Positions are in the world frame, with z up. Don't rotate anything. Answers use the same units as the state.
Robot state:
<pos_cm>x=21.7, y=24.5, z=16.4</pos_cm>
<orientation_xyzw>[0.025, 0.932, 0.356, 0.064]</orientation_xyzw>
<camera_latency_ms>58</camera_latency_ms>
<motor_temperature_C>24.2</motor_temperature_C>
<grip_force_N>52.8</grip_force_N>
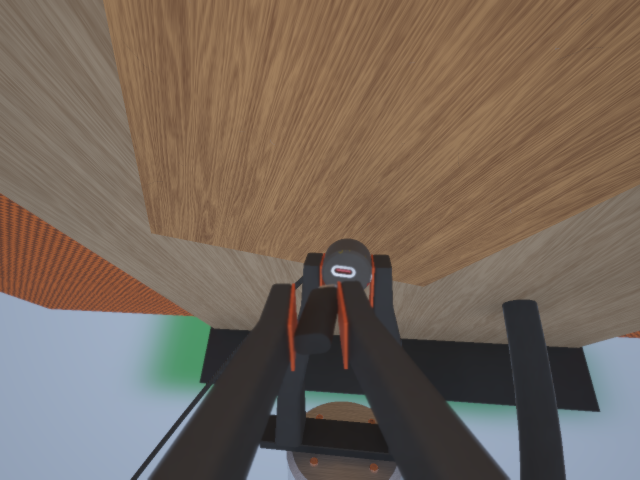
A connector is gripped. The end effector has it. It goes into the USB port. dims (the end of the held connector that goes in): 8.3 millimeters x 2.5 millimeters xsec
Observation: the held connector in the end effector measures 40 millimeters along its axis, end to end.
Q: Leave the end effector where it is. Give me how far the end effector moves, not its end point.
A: x=0.0, y=0.0, z=0.0

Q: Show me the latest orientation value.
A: [0.025, 0.932, 0.356, 0.064]
